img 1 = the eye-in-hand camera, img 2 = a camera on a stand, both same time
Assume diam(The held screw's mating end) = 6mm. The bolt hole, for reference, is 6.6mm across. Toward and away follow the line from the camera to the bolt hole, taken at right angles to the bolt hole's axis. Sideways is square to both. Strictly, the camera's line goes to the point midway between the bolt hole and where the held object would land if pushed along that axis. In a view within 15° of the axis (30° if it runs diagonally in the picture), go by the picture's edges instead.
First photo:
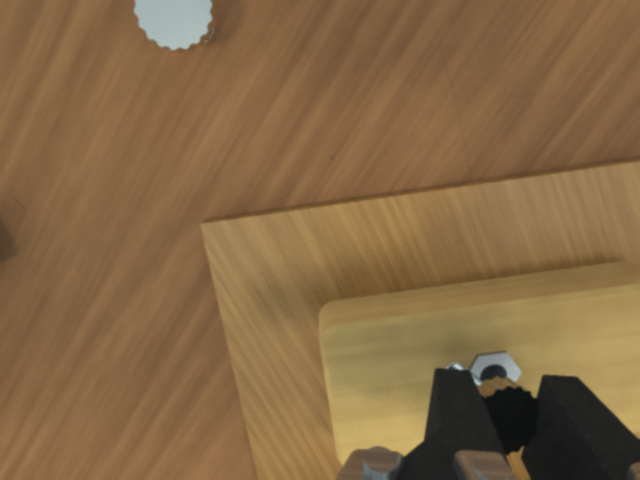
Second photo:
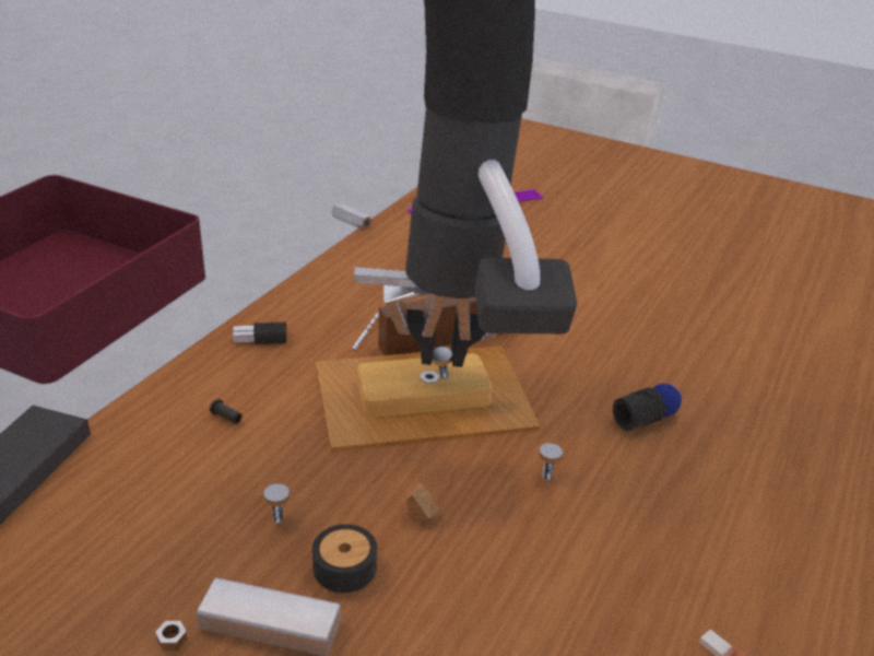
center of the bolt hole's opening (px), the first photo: (493, 376)
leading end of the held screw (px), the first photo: (454, 373)
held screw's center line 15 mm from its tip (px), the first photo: (488, 404)
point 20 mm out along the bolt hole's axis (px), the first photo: (533, 434)
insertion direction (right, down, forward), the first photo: [-0.02, -0.29, 0.96]
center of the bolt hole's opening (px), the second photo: (429, 376)
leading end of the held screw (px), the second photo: (444, 376)
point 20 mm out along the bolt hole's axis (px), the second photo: (430, 352)
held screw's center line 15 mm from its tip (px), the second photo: (442, 361)
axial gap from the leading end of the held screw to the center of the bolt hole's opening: 0.8 mm
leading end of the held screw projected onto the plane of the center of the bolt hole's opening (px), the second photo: (444, 377)
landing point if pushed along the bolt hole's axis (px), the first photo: (453, 372)
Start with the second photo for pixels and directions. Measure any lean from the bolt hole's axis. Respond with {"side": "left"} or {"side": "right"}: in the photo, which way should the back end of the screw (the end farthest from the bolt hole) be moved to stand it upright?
{"side": "right"}
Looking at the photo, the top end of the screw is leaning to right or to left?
left
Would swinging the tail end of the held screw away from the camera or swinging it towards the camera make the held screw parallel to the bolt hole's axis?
away
